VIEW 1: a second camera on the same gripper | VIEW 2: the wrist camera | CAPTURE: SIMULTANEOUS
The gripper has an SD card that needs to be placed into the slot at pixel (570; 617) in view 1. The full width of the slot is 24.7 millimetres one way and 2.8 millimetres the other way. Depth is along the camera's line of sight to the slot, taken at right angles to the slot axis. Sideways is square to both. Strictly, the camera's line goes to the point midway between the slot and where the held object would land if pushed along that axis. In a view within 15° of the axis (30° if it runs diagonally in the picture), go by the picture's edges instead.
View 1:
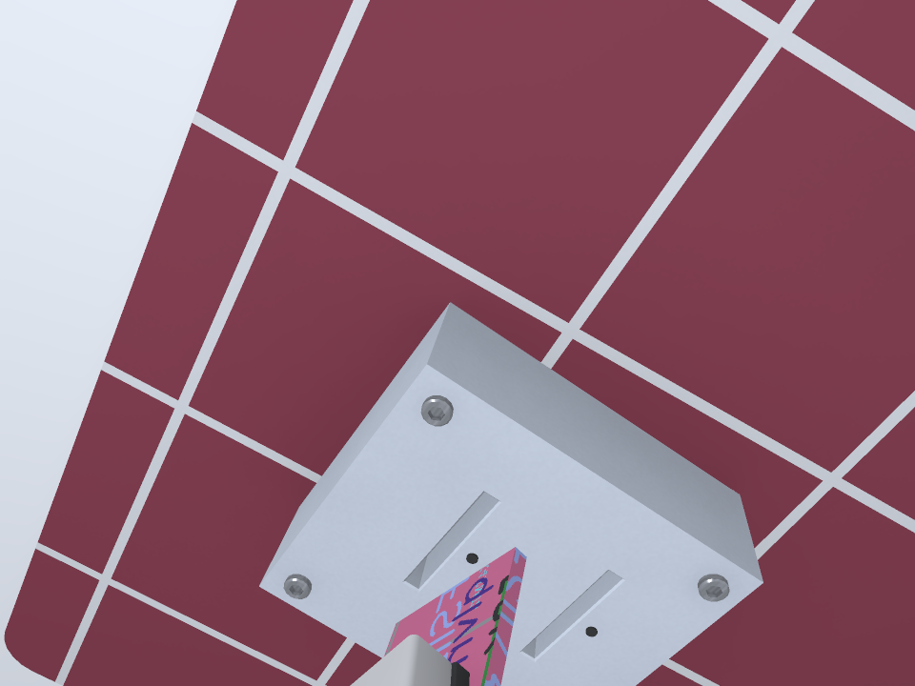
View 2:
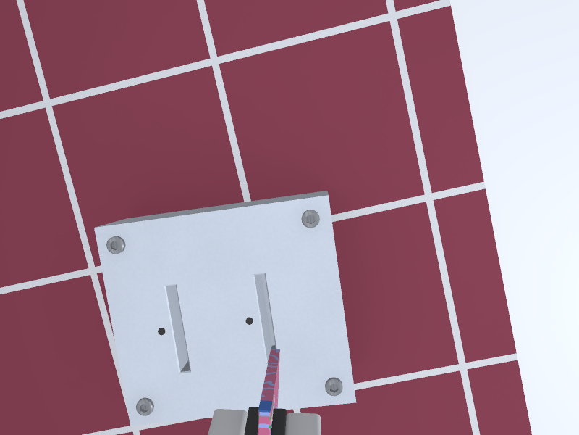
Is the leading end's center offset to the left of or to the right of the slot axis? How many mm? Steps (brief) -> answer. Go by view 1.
Leading end at [458, 590], slot at [570, 617]
Gap along the axis ≈ 22.4 mm
Pushed straight in, it lands at [478, 489]
Its miss has a component of 103.9 px to the left
Scale that way ≈ 6.09 px/mm
Offset = 103.9 / 6.09 = 17.1 mm
So: 17.1 mm left

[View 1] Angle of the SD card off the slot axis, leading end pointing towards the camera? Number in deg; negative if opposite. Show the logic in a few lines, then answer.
If it were straight, the SD card would be seen about 45° from end-on
It's seen about 47° from end-on
Its back end leans 47 - 45 = 2° further from the camera, so its leading end points nearer to the camera
So: 2

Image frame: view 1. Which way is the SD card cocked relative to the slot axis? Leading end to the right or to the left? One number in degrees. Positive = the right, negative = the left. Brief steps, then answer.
Leading end at [458, 590]
10 mm back along its center line: [441, 649]
If it were straight, that would be at [446, 648]
The difference has a component of 5.6 px to the left
At about 8.03 px/mm, that's 5.6 / 8.03 = 0.7 mm
Its back end leans asin(0.7 / 10) = 4° that way, so its leading end points to the right
So: 4

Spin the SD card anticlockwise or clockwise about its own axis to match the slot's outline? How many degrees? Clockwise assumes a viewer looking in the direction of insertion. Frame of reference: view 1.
10 degrees anticlockwise

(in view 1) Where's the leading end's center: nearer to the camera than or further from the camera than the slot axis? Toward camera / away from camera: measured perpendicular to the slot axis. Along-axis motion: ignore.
Nearer

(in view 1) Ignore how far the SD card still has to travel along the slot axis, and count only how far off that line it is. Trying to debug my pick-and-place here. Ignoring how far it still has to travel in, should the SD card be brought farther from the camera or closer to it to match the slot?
Farther
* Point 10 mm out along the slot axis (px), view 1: [568, 664]
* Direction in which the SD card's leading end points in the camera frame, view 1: [0.21, -0.46, 0.86]
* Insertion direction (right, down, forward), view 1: [0.14, -0.45, 0.88]
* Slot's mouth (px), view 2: [177, 329]
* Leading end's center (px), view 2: [273, 400]
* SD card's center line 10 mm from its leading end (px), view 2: [270, 420]
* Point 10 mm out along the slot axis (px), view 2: [166, 342]
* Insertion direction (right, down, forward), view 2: [0.07, -0.11, 0.99]
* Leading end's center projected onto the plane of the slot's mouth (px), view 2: [281, 361]

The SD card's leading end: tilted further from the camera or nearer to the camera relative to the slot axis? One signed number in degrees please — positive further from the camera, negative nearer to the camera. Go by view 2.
4
